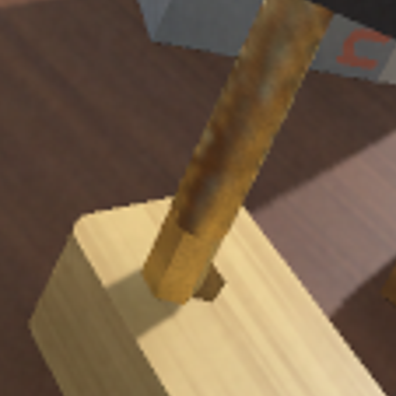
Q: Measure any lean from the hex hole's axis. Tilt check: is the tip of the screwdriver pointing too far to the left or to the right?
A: right
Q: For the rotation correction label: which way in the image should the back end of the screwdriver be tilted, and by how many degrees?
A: Right, 1.8°
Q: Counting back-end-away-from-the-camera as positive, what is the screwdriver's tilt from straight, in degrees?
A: -1.9 degrees
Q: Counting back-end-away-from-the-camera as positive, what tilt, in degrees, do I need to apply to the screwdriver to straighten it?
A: 1.9 degrees
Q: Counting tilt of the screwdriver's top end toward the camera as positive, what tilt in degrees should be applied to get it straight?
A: -1.9°
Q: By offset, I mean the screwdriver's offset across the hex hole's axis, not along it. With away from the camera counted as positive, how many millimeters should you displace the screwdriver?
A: 3.2 mm
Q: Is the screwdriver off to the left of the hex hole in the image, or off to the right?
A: It's off to the left.
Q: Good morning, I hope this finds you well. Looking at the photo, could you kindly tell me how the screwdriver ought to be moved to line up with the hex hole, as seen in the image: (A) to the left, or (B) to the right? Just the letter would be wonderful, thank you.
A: B
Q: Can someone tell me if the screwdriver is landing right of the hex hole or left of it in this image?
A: It's landing left of it.
